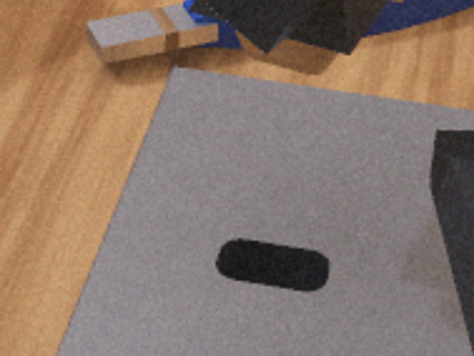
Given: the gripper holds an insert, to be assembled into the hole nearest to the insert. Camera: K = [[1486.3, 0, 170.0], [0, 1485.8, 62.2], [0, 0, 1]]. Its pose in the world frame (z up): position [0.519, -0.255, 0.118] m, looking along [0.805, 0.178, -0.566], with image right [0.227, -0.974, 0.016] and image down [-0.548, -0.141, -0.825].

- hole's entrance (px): [273, 264]
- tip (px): [289, 56]
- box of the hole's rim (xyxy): [215, 238, 330, 291]
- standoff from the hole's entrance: 25 mm
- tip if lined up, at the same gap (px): [287, 66]
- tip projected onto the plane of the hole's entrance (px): [274, 254]
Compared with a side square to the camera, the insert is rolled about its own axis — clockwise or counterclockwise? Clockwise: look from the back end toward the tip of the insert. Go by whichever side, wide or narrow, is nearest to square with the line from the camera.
clockwise
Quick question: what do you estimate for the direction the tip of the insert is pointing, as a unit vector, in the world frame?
[0.00, 0.00, -1.00]
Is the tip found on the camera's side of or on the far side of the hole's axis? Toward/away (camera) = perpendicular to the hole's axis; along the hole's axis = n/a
far side
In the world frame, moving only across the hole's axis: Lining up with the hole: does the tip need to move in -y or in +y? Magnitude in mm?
0 mm
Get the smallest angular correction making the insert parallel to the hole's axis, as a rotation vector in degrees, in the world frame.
[0, 0, 0]
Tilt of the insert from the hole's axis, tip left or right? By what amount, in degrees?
0°
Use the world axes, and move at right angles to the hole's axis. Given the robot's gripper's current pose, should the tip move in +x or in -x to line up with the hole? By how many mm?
-x, 2 mm
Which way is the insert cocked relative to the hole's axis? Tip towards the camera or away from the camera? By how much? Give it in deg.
0°
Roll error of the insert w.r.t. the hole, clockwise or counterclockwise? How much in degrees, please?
clockwise, 13°
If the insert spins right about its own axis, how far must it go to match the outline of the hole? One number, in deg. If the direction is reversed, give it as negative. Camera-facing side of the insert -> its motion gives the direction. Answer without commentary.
13
